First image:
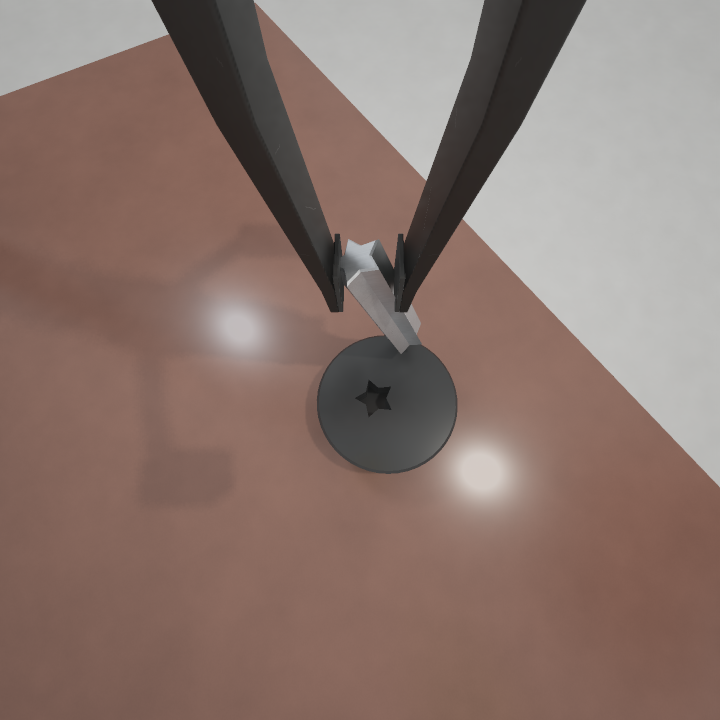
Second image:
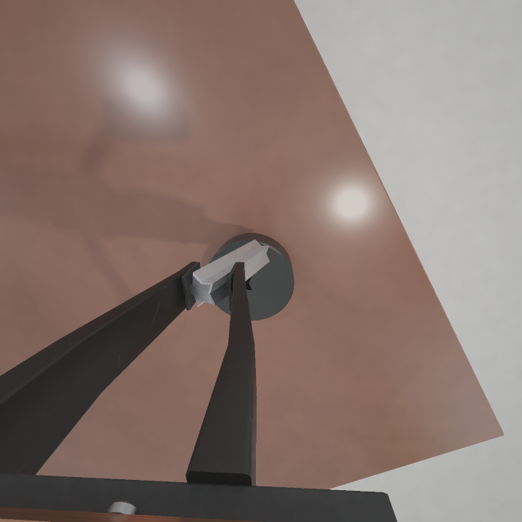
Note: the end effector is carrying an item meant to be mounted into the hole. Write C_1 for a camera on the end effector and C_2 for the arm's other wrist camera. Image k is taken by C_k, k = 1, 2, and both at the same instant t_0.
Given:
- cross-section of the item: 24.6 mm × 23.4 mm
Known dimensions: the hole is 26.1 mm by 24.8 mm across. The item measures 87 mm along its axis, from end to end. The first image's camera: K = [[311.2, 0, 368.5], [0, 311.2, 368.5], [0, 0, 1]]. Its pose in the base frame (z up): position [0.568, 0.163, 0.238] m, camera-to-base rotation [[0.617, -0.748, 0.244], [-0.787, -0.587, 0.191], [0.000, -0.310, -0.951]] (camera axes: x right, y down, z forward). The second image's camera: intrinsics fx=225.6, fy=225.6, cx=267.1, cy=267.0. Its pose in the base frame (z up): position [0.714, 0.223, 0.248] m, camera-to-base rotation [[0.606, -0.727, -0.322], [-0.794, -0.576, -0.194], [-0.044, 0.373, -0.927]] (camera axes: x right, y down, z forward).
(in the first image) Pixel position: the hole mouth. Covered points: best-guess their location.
(375, 398)
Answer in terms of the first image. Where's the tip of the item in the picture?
(406, 336)
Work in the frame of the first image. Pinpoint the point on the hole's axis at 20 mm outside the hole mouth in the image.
(375, 390)
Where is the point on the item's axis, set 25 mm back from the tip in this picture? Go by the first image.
(396, 320)
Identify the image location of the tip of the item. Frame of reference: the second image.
(259, 252)
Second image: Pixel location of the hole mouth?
(241, 283)
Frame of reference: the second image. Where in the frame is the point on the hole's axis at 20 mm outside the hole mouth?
(238, 292)
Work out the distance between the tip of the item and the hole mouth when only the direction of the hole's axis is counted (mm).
13.0 mm
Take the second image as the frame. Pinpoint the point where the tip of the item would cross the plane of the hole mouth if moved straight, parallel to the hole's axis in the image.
(260, 248)
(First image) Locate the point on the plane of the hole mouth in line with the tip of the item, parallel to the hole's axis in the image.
(404, 344)
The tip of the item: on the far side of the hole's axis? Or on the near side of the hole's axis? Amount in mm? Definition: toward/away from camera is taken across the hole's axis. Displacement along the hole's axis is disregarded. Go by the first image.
far side, 42.9 mm
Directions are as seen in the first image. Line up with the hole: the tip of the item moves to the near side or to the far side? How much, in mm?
near side, 42.9 mm
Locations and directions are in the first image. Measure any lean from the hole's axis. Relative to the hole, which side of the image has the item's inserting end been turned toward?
Right
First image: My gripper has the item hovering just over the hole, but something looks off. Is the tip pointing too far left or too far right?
Too far right.
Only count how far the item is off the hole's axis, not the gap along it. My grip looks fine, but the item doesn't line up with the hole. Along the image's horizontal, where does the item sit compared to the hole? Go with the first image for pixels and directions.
To the right of it.
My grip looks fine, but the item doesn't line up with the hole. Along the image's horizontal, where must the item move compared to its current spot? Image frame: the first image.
To the left of it.
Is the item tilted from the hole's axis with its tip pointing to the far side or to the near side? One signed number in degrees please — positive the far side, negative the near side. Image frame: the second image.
-7
